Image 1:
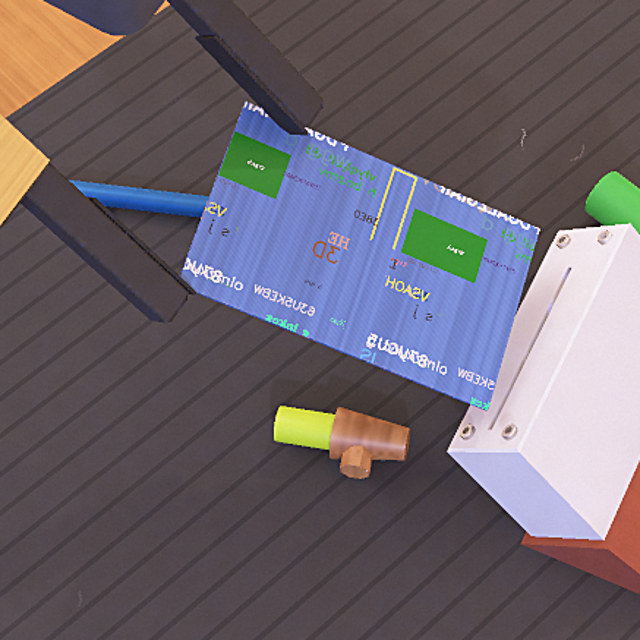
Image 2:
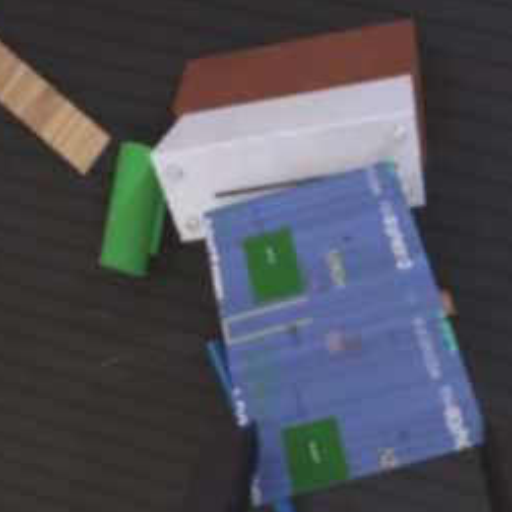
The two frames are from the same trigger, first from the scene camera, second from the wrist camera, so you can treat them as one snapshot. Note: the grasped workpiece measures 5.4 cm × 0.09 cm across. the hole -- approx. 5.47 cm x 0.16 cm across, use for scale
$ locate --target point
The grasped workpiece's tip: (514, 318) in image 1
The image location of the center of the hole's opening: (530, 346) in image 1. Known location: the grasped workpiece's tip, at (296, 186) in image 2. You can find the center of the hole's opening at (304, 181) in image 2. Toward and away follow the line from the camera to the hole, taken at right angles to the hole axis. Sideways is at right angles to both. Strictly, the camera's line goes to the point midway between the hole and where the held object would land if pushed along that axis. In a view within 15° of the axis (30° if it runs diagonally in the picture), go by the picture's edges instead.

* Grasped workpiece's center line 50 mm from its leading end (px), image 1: (341, 245)
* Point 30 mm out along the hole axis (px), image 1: (466, 275)
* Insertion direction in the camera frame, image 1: [0.58, 0.63, 0.51]
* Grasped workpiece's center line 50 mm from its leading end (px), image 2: (336, 338)
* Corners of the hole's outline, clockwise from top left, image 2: (215, 192), (394, 164), (395, 170), (217, 198)
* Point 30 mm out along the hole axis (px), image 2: (292, 224)
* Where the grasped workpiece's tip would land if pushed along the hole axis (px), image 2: (301, 170)
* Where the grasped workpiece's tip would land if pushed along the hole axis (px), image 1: (539, 345)

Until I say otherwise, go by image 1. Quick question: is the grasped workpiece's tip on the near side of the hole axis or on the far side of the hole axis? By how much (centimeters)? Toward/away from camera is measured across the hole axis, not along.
Near side, 0.26 cm

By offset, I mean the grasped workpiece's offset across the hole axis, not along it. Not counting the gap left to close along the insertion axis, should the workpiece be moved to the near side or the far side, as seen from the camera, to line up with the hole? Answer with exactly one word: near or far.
far

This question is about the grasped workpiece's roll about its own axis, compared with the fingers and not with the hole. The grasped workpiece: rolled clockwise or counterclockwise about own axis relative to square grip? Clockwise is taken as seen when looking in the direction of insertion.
Counterclockwise

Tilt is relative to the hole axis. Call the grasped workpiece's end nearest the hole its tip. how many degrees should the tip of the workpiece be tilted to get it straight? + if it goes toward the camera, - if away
-17°

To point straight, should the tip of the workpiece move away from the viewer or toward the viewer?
away

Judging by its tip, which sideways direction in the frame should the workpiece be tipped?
Left

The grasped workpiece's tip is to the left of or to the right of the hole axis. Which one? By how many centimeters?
Right, 0.18 cm
